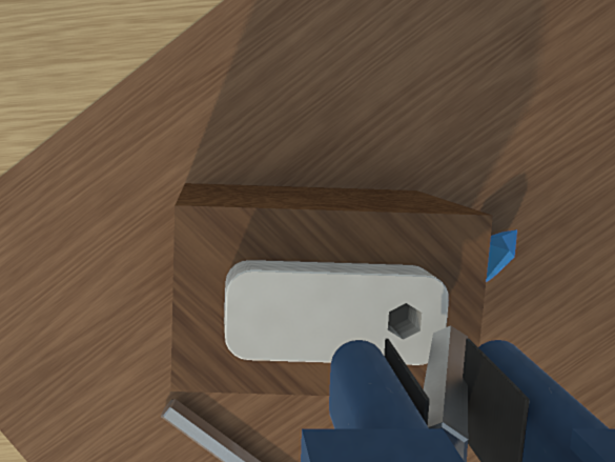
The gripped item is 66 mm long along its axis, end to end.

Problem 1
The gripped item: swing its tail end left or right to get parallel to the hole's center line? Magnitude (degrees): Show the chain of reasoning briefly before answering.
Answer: Tip at [449, 343]
50 mm back along its center line: [443, 415]
If it were straight, that would be at [542, 428]
The difference has a component of 92.5 px left
At about 5.29 px/mm, that's 92.5 / 5.29 = 17.5 mm
Its tail end leans asin(17.5 / 50) = 20° that way, so its tip points right
=> right, 20°
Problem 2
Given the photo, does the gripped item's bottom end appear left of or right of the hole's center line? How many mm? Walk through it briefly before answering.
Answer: Tip at [449, 343], hole at [404, 321]
Gap along the axis ≈ 7.1 mm
Pushed straight in, it lands at [440, 334]
Its miss has a component of 36.8 px right
Scale that way ≈ 3.71 px/mm
Offset = 36.8 / 3.71 = 9.9 mm
=> right, 9.9 mm
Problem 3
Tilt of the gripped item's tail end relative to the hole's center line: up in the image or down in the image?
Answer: up
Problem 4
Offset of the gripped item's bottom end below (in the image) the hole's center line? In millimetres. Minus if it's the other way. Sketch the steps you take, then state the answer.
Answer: Tip at [449, 343], hole at [404, 321]
Gap along the axis ≈ 7.1 mm
Pushed straight in, it lands at [440, 334]
Its miss has a component of 13.4 px down in the image
Scale that way ≈ 3.58 px/mm
Offset = 13.4 / 3.58 = 3.7 mm
=> +3.7
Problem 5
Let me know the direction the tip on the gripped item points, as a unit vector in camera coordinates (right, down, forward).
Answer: [0.35, -0.13, 0.93]
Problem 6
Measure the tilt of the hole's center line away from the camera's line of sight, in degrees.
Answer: 23°
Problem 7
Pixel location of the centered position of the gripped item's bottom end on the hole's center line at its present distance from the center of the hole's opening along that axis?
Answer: [412, 329]
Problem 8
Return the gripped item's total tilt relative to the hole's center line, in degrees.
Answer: 21°
